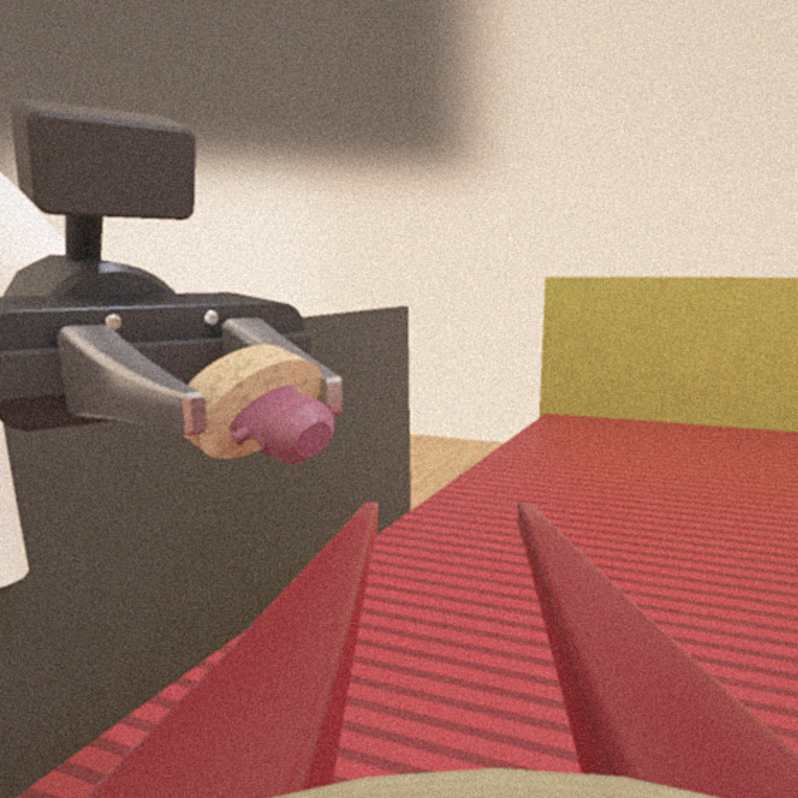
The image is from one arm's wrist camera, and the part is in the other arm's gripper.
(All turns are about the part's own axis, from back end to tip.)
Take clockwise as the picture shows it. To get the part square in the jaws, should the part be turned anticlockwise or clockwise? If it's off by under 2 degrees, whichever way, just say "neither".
clockwise

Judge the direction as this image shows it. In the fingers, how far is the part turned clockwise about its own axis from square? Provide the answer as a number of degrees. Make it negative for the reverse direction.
-26
